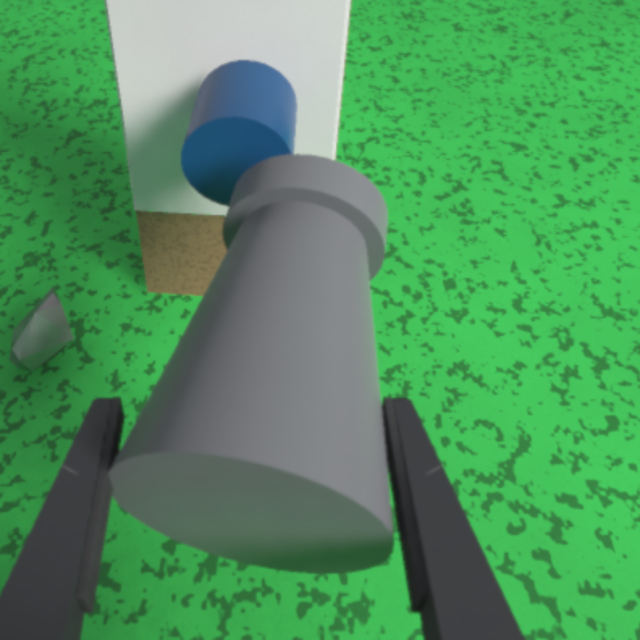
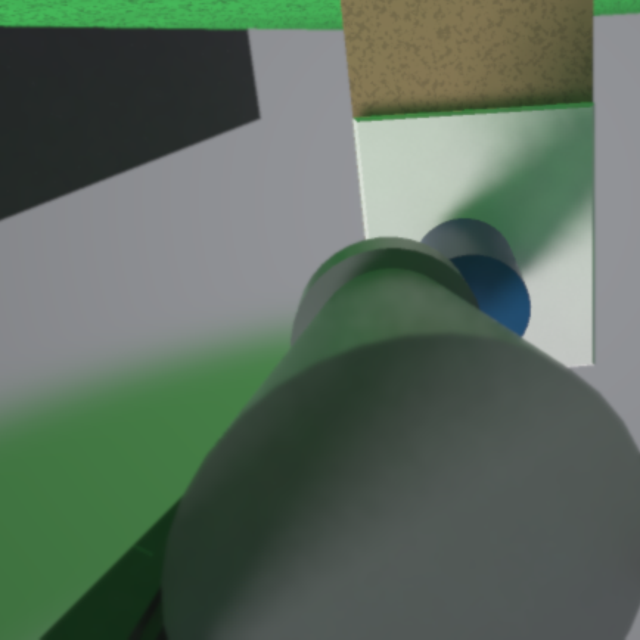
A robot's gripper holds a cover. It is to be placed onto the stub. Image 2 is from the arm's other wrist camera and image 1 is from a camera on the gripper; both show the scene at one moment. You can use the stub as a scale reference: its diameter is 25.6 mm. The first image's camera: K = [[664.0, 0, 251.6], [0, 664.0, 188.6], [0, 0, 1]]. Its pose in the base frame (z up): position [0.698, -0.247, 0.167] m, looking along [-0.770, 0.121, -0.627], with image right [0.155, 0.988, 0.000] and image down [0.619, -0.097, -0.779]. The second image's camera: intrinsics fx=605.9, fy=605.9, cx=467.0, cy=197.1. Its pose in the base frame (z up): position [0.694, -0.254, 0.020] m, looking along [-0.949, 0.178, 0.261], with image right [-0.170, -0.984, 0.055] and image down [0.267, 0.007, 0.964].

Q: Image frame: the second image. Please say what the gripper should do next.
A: Swing the cover's rear end 7° to the left and 7° further from the camera, pivoting on its leading end. Shift the cover 17 mm to the right and 3 mm further from the camera. Then guide it straight on.
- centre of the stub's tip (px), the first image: [236, 164]
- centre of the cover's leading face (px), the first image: [308, 211]
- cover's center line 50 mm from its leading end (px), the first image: [264, 430]
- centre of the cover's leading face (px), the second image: [387, 322]
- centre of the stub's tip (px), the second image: [471, 311]
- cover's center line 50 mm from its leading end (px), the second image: [411, 475]
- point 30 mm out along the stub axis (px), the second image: [485, 392]
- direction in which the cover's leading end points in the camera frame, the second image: [-0.18, -0.14, 0.97]
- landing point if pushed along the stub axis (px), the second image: [389, 300]
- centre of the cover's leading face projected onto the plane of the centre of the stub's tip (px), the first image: [309, 182]
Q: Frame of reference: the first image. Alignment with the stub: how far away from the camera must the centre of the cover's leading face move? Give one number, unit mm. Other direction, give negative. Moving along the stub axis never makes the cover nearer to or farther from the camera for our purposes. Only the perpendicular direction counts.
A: -3
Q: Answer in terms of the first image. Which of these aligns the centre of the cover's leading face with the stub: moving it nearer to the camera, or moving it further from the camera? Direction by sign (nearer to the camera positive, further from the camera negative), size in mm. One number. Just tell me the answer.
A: 3
